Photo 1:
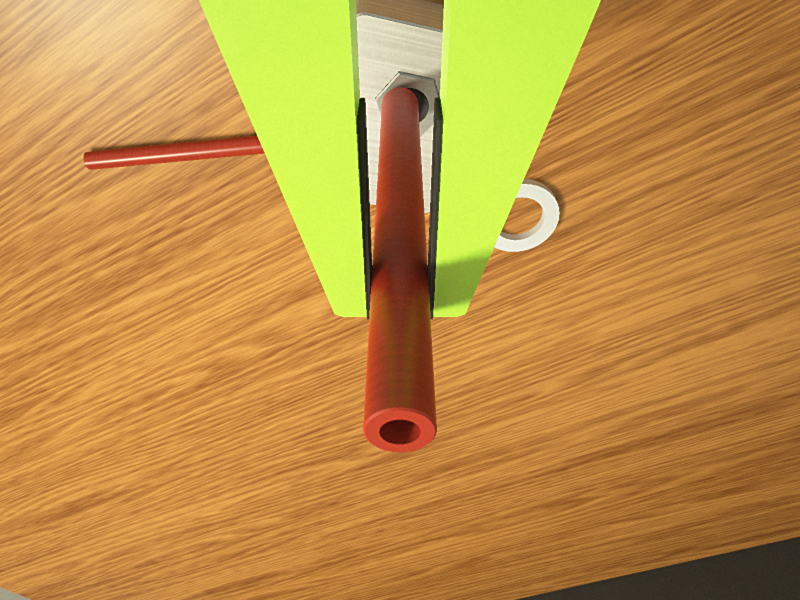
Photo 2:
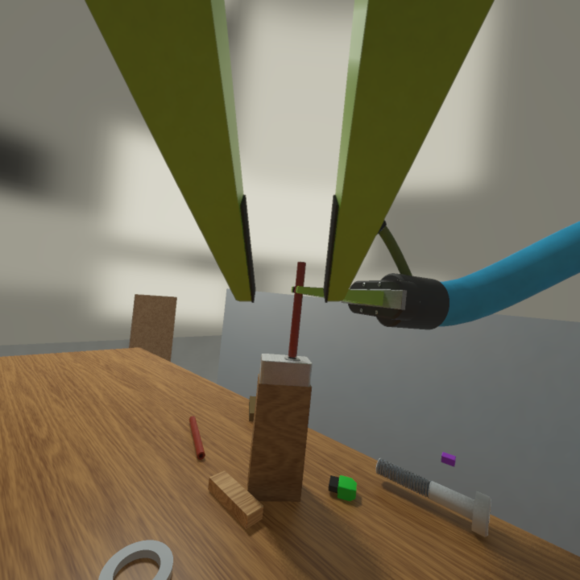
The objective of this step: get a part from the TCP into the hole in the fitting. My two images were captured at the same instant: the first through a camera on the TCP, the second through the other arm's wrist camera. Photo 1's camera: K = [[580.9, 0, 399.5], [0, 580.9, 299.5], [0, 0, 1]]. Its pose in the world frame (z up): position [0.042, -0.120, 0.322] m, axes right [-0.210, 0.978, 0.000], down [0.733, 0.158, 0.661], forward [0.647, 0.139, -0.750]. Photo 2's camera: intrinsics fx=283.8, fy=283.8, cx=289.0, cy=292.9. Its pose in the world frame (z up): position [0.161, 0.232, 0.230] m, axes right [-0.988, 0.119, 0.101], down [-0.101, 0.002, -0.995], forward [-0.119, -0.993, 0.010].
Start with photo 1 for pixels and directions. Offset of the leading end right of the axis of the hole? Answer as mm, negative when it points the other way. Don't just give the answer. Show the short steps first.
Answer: Leading end at (399, 105), hole at (409, 106)
Gap along the axis ≈ 1.3 mm
Pushed straight in, it lands at (399, 103)
Its miss has a component of 9.9 px left
Scale that way ≈ 3.42 px/mm
Offset = 9.9 / 3.42 = 2.9 mm
Final answer: -2.9
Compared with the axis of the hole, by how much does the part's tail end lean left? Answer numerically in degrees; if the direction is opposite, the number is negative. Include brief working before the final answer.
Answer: Leading end at (399, 105)
50 mm back along its center line: (399, 196)
If it were straight, that would be at (399, 196)
The difference has a component of 0.0 px left
At about 4.44 px/mm, that's 0.0 / 4.44 = 0.0 mm
Its tail end leans asin(0.0 / 50) = 0° that way
Final answer: 0
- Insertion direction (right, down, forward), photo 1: [0.00, -0.66, 0.75]
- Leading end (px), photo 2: (292, 356)
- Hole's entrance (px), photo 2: (292, 358)
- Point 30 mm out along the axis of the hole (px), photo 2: (294, 332)
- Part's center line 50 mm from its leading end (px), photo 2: (296, 314)
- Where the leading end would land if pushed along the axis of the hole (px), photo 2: (292, 357)
